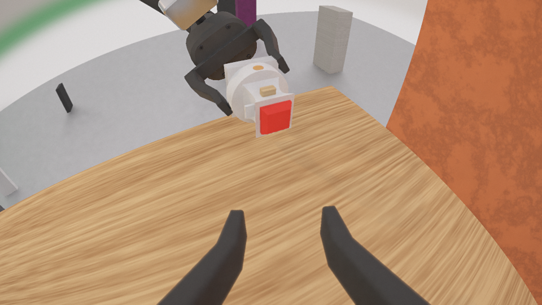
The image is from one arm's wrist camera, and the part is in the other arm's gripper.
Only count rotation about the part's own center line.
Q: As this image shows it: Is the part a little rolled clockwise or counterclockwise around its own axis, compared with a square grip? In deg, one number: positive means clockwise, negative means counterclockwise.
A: 29
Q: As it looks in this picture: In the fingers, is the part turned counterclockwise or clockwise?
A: Clockwise
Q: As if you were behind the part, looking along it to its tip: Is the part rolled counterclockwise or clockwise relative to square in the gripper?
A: Counterclockwise
